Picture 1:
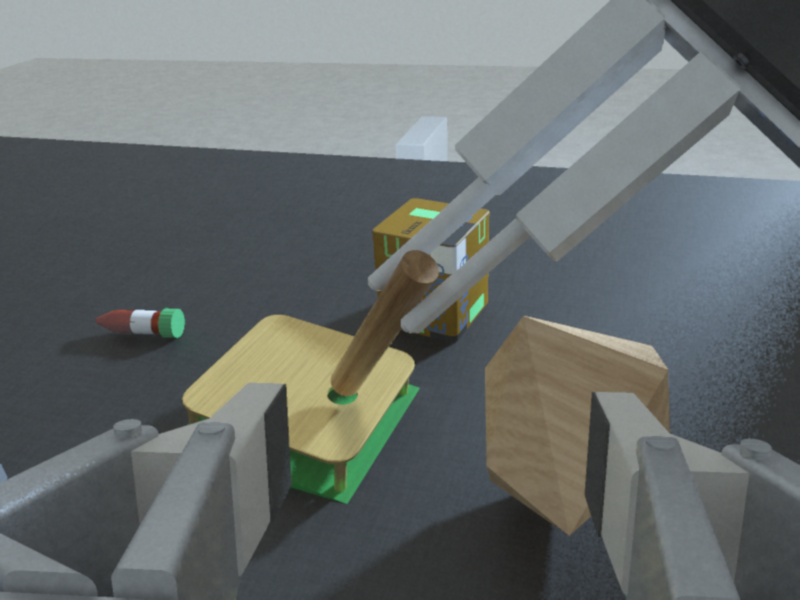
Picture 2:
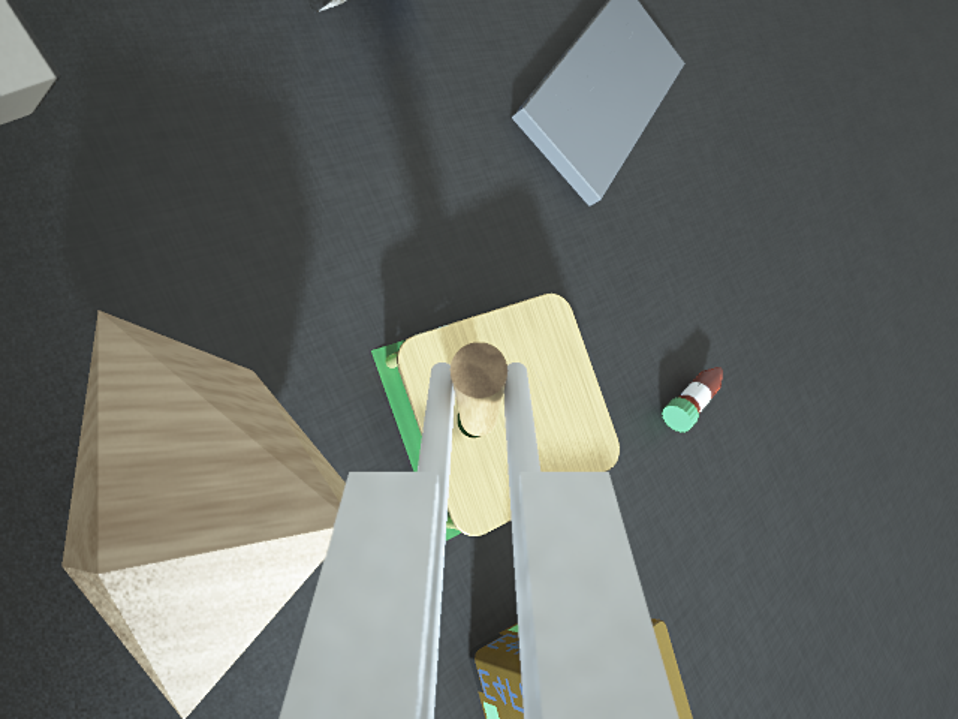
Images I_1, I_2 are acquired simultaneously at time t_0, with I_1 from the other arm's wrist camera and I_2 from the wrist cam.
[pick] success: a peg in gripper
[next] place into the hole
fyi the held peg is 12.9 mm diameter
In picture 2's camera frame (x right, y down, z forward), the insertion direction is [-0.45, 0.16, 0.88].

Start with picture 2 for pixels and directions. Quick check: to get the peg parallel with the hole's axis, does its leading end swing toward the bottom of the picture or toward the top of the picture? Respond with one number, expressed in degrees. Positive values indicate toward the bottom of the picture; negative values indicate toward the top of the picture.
-7
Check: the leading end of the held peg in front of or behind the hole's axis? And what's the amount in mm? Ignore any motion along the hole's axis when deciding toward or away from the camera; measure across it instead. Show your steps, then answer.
Picture 2: leading end at (478,417), hole at (473,419)
Picture 1: leading end at (345,381), hole at (342,394)
Let g be the gap along the axis, d the offset away from picture 2's camera, and s the offset downward in picture 2
s ≈ -0.4 mm
In picture 2 it looks 2.0 mm out along the axis: 0.45 g + 0.89 d = 2.0
In picture 1 it looks 5.1 mm out along the axis: 0.75 g + 0.4 d + 0.53 s = 5.1
Solving: g = 8.1 mm, d = -1.8 mm
=> In front, 1.8 mm
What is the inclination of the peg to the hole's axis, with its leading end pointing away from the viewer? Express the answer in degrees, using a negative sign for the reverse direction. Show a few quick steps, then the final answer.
Leading end at (478,417)
50 mm back along its center line: (478,394)
If it were straight, that would be at (559,402)
The difference has a component of 67.3 px toward the viewer
At about 3.09 px/mm, that's 67.3 / 3.09 = 21.8 mm
Its tail end leans asin(21.8 / 50) = 26° that way, so its leading end points away from the viewer
=> 26
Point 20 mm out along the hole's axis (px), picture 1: (343,356)
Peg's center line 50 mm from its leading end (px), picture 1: (385,319)
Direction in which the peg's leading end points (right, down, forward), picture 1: [-0.35, 0.53, 0.77]
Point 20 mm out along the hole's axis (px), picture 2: (500,415)
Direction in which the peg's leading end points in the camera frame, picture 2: [0.00, 0.22, 0.98]
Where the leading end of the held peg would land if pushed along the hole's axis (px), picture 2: (468,419)
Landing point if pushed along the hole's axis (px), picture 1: (345,396)
